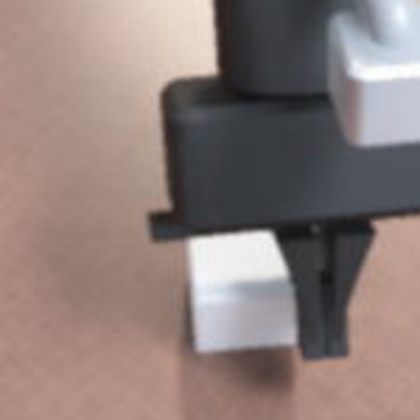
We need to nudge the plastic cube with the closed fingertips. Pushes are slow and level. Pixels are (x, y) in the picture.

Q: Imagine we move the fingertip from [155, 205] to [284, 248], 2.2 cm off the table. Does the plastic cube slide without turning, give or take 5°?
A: No.
